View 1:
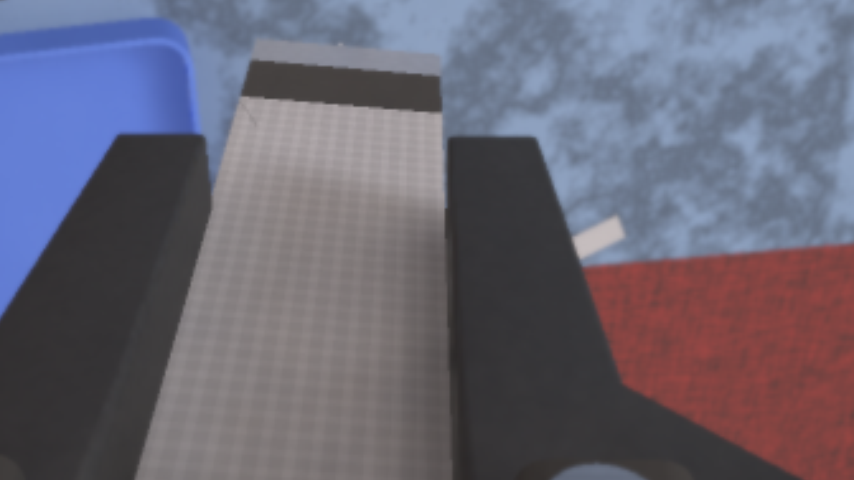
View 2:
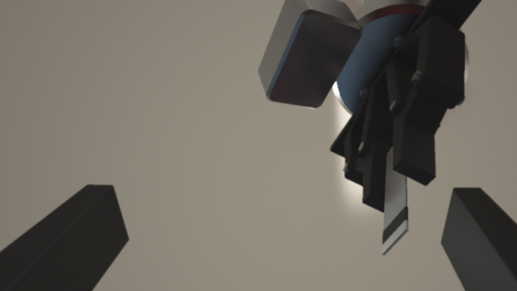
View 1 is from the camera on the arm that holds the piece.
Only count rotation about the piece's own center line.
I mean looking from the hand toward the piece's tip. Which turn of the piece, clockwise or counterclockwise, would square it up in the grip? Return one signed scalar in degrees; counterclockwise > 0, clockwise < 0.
5

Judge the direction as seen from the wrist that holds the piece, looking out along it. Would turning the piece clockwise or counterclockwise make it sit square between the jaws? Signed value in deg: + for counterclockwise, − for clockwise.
5

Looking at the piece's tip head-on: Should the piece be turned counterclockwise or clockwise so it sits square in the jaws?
clockwise

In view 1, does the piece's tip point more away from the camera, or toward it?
away

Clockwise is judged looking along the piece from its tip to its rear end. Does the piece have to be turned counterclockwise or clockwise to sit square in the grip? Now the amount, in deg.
clockwise, 5°
